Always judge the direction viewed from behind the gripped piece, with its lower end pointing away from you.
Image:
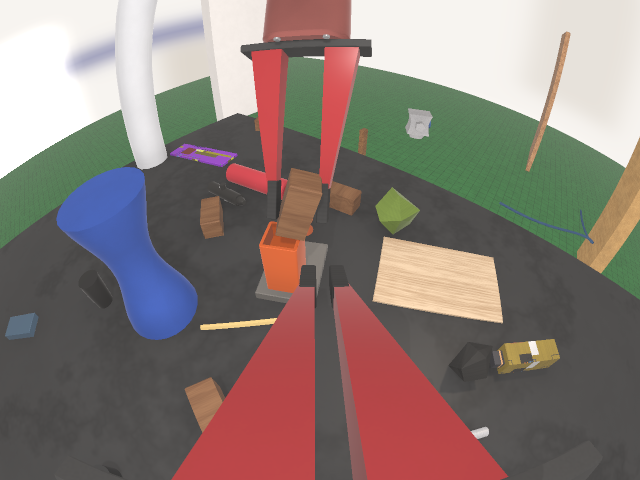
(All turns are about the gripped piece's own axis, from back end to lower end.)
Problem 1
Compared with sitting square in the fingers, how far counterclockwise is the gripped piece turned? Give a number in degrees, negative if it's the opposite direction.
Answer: 12
